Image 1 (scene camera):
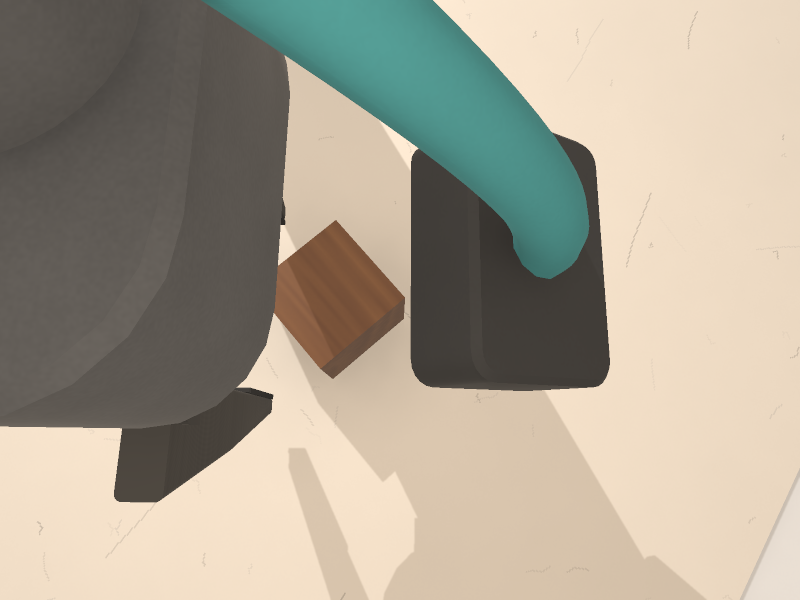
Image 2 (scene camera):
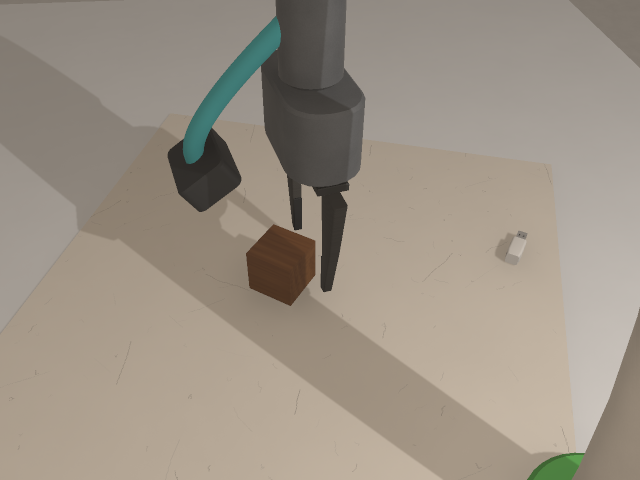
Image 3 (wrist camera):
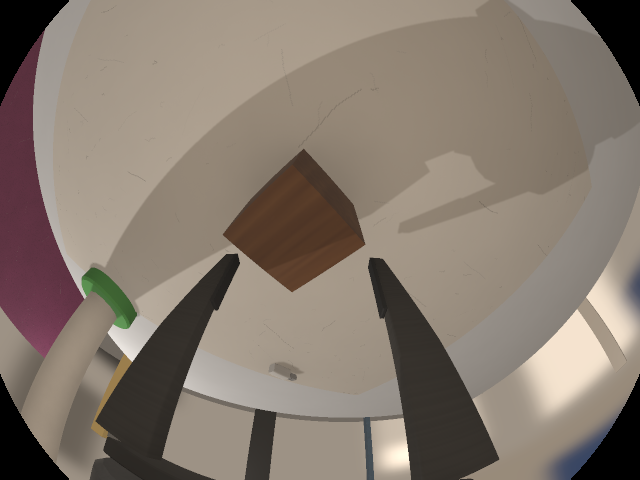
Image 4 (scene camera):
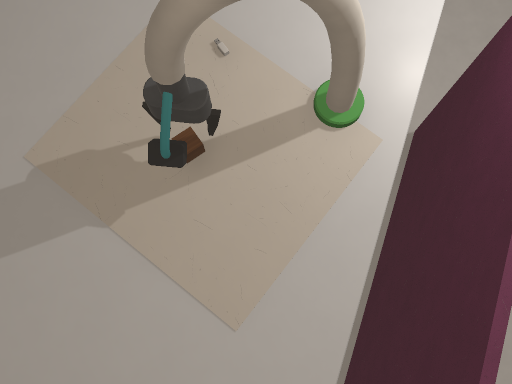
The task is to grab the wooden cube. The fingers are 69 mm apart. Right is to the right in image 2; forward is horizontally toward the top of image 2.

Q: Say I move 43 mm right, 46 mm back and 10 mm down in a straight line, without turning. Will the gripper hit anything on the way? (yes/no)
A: no
